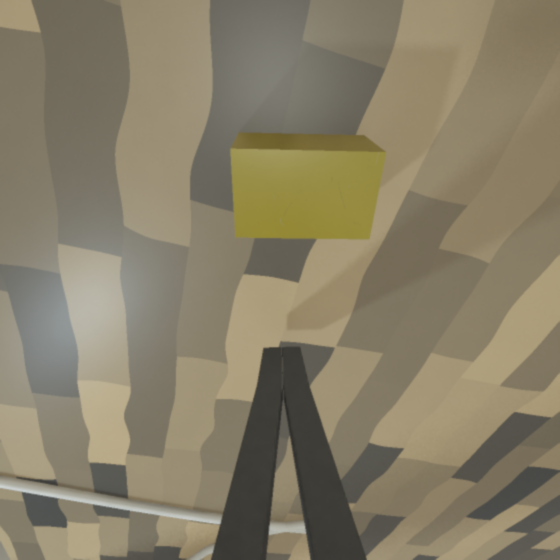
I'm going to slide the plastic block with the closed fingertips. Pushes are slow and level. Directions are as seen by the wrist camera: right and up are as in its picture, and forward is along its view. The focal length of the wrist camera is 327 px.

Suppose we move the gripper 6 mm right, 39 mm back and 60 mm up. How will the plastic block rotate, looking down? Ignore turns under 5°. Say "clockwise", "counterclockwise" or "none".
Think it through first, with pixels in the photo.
The push goes from (281, 354) to (301, 197).
In the photo, it goes mostly up.
The center of mass is at (302, 184).
The push's line passes through the center of mass.
Pushing up, through the center of mass, slides it with almost no turn.
Answer: none

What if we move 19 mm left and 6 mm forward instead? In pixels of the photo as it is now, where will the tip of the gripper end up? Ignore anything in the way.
(239, 352)
